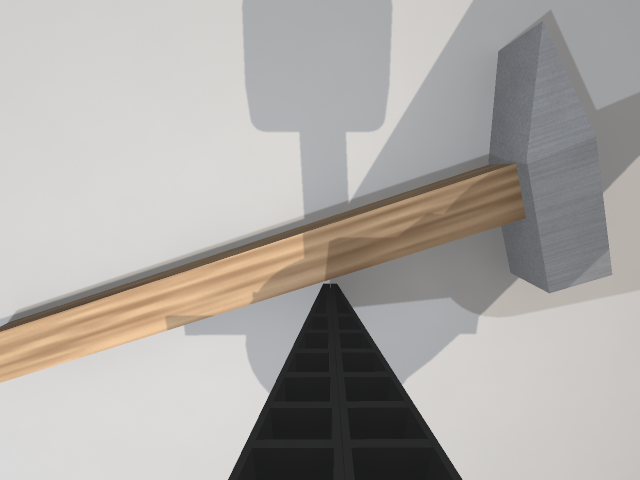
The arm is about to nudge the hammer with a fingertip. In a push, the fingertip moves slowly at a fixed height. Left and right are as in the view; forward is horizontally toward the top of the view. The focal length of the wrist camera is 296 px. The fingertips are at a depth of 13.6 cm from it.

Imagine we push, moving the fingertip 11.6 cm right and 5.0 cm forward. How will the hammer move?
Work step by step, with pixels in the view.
The push goes from (329, 298) to (605, 189).
In the view, it goes mostly right.
The center of mass is at (494, 202). Projected to the push's height, it's at (484, 200).
The push's line passes below the center of mass.
Pushing right, below the center of mass, turns it counterclockwise.
Answer: It slides, and turns counterclockwise by about 35° (seen from above).

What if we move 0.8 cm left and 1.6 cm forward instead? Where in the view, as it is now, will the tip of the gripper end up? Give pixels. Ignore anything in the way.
(311, 265)

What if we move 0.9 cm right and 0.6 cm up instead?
(351, 304)

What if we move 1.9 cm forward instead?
(330, 258)
